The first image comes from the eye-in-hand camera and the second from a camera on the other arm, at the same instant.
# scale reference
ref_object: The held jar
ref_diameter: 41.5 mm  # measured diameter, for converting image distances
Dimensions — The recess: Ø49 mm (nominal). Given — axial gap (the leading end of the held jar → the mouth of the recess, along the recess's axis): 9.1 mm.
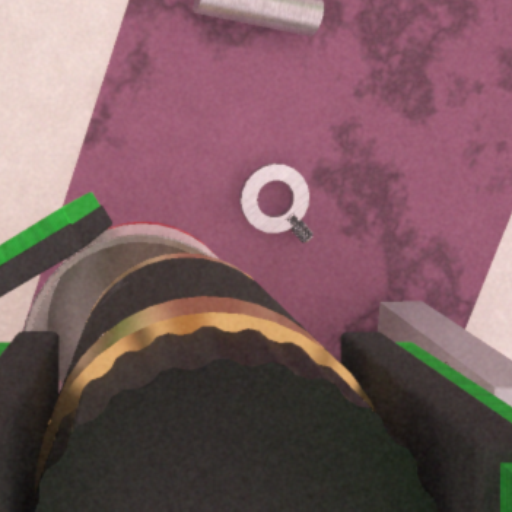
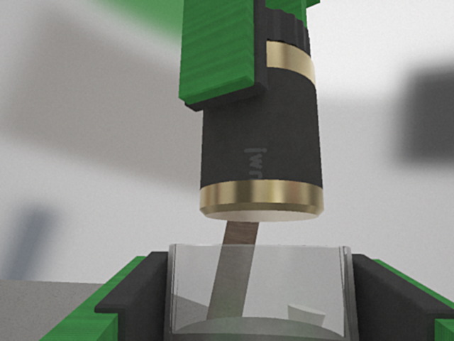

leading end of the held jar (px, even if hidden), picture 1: (183, 354)
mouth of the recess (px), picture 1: (141, 355)
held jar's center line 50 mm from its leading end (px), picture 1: (212, 480)
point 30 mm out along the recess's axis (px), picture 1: (140, 409)
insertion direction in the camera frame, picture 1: [0.00, 0.01, 1.00]
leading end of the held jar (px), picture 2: (260, 217)
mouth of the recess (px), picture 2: (257, 245)
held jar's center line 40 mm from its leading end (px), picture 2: (259, 108)
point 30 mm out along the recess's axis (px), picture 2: (256, 150)
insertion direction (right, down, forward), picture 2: [-0.01, 0.97, -0.25]
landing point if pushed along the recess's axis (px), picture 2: (260, 245)
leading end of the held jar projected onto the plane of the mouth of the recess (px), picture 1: (181, 342)
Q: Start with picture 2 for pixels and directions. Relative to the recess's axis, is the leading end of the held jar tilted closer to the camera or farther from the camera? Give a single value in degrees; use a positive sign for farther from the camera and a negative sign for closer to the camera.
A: -0.4
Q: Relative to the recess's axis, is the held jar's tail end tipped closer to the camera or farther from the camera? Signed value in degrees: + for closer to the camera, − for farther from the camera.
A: -0.4
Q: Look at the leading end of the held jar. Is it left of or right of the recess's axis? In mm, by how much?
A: right, 1 mm
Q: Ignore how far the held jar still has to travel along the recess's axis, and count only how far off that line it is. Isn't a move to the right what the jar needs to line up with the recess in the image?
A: No
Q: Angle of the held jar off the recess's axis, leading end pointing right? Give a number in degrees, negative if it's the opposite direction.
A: -0.2
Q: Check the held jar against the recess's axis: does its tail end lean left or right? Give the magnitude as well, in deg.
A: right, 0.2°
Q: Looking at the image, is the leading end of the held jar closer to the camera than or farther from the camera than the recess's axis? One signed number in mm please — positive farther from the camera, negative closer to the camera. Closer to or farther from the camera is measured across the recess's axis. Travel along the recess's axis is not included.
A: 9
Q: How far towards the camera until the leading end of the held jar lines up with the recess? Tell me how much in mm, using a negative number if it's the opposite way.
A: 9
